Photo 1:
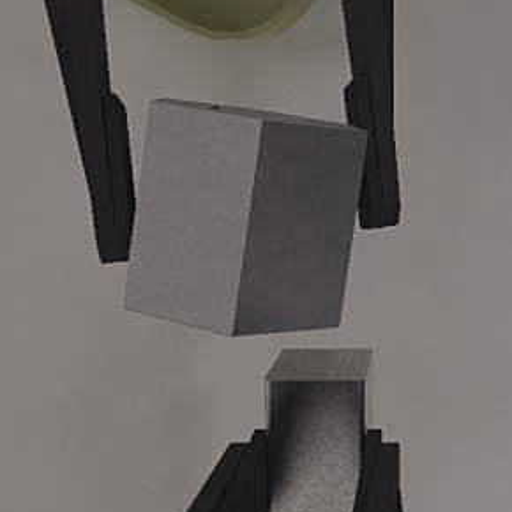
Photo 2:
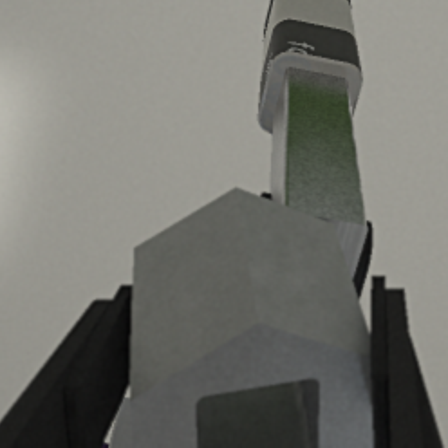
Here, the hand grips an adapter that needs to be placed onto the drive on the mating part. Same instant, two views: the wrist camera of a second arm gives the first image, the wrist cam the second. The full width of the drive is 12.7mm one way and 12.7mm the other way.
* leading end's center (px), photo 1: (236, 303)
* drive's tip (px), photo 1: (321, 363)
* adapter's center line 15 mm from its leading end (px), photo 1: (251, 190)
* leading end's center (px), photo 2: (237, 280)
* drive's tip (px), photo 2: (316, 254)
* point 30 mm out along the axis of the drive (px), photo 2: (322, 423)
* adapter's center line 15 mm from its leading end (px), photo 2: (249, 364)
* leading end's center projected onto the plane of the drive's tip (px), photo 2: (240, 242)
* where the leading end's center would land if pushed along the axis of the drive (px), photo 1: (237, 363)
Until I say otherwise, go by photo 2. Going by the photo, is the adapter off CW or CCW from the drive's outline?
It's off 13° CCW.
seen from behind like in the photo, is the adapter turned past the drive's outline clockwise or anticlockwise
anticlockwise
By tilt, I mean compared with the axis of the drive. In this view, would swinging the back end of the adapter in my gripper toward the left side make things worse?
No
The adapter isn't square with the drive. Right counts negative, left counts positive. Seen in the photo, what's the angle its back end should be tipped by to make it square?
9°
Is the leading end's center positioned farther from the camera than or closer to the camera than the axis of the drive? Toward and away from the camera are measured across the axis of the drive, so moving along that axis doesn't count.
closer
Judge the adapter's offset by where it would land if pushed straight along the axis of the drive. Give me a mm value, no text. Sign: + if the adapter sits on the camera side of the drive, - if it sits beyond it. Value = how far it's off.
2
